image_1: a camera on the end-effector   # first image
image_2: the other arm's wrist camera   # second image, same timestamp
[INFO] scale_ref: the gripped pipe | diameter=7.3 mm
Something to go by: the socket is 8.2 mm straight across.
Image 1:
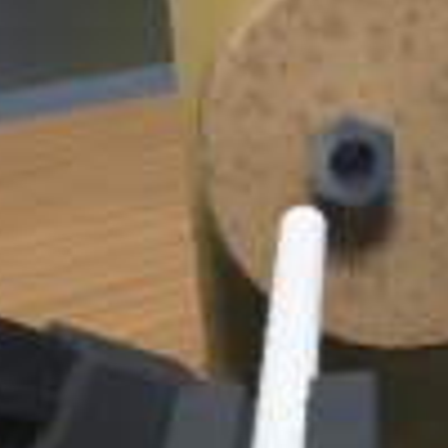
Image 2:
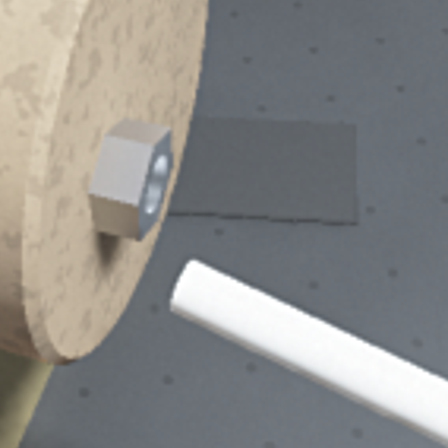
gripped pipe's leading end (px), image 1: (303, 227)
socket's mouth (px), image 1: (353, 162)
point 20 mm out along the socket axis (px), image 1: (367, 194)
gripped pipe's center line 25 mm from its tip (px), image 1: (296, 302)
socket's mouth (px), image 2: (156, 184)
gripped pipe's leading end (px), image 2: (181, 285)
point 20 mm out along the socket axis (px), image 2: (299, 219)
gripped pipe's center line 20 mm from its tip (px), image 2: (318, 352)
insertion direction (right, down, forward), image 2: [-0.93, -0.22, 0.29]
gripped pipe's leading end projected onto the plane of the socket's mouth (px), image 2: (136, 273)
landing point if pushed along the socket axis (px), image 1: (300, 216)
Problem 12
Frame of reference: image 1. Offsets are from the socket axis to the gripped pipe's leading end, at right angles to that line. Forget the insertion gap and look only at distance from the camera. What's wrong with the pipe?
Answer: Too far from the camera.
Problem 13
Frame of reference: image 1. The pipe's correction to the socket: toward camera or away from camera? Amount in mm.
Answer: Toward camera, 5.7 mm.
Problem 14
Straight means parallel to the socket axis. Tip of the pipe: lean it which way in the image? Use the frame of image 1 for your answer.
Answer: Left
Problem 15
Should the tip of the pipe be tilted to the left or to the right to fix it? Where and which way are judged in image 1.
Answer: The tip should be tilted to the left.
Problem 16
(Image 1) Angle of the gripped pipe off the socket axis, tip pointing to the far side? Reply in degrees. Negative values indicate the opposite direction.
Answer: -7
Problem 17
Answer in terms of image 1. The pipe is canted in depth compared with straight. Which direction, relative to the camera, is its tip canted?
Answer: Toward the camera
